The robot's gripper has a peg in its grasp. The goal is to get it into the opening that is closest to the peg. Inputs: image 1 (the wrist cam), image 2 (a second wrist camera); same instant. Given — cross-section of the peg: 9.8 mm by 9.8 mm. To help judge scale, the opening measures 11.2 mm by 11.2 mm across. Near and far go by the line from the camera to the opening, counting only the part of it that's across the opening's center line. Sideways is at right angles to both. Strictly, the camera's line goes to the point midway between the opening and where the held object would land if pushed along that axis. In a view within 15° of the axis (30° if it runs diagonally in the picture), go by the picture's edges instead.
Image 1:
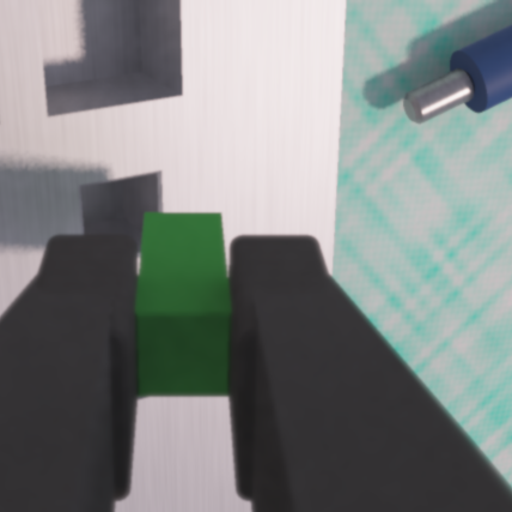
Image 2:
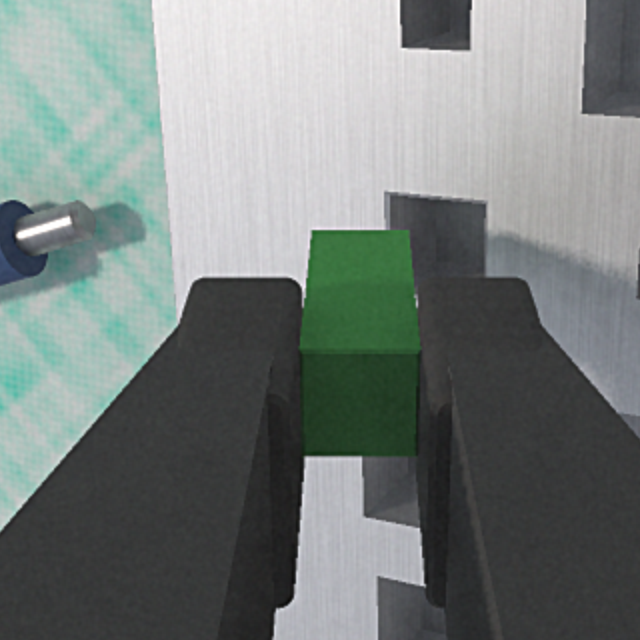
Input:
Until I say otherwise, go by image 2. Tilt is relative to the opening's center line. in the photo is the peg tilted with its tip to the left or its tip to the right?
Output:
left

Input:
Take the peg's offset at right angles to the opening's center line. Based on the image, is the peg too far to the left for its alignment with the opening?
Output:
Yes

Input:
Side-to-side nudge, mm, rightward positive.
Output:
3.5 mm

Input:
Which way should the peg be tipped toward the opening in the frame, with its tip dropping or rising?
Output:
dropping

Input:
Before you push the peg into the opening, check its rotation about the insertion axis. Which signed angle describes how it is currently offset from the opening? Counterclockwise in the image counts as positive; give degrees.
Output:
-2°

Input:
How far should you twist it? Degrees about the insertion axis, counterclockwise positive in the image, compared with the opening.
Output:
+2

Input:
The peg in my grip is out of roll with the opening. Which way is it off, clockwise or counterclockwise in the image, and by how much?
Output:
Clockwise, by 2°.
